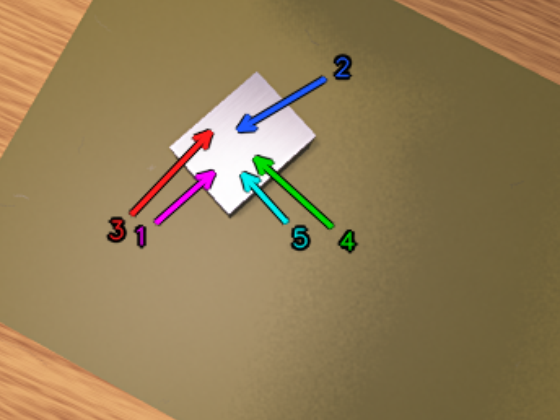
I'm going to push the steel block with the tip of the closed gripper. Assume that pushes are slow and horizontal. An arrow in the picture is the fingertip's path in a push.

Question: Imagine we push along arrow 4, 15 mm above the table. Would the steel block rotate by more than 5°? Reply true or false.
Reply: false
